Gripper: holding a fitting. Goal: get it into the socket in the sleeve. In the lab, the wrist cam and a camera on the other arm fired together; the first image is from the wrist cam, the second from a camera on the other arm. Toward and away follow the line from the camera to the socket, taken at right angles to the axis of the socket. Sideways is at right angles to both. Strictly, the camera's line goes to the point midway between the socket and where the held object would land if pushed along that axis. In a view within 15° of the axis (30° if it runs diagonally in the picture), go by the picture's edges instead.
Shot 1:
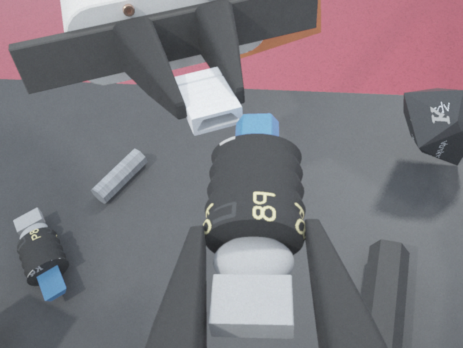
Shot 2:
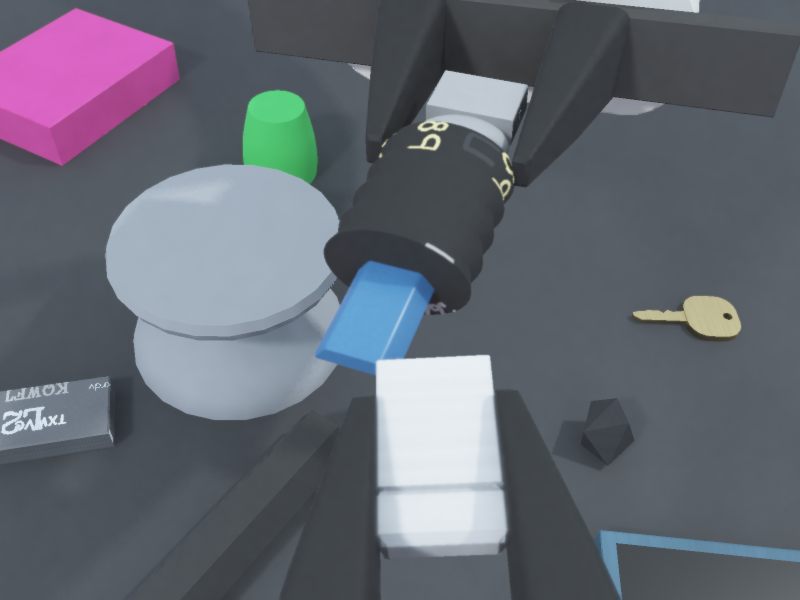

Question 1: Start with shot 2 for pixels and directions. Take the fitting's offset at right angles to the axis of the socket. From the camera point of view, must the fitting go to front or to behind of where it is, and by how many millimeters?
To front, 2 mm
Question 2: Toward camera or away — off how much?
2 mm away from the camera.
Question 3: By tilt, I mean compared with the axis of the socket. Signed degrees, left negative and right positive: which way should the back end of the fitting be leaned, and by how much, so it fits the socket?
-22°
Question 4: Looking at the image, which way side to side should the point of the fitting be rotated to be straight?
Right
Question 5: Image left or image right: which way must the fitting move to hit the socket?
Image right
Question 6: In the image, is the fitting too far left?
Yes
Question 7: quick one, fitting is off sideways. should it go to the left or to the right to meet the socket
to the right
